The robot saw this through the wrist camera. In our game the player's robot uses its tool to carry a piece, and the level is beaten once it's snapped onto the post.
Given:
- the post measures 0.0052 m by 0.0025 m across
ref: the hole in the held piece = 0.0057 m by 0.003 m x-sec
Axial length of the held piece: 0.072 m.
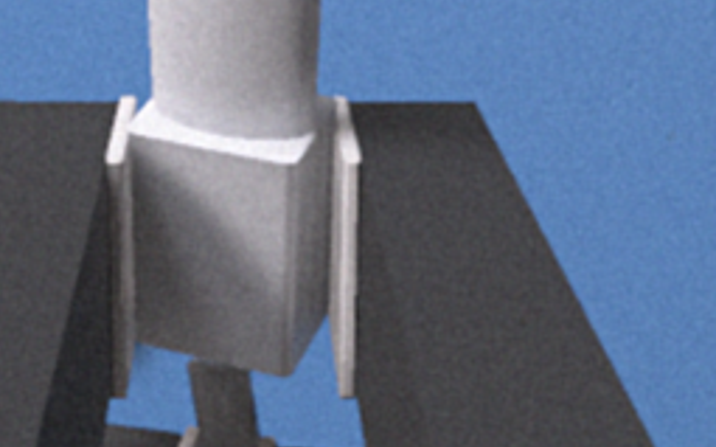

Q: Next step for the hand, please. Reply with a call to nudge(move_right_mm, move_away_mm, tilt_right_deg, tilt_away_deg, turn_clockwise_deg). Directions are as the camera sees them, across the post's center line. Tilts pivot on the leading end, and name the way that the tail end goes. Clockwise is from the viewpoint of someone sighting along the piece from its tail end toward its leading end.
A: nudge(-1.7, 3.1, -7, -1, -3)

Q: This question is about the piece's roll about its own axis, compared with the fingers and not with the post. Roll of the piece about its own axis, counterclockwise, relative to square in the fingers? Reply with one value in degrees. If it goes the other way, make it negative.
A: -21

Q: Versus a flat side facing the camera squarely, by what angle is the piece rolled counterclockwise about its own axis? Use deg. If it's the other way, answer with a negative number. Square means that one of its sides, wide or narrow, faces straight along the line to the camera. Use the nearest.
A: -21
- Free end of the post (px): [217, 360]
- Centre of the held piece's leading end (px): [233, 326]
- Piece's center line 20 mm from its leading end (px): [233, 89]
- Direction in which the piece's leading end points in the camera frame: [0.00, 0.85, 0.53]
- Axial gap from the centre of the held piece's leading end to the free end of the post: 5.4 mm
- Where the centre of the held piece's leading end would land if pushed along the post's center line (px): [242, 382]
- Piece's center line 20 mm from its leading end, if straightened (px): [196, 95]
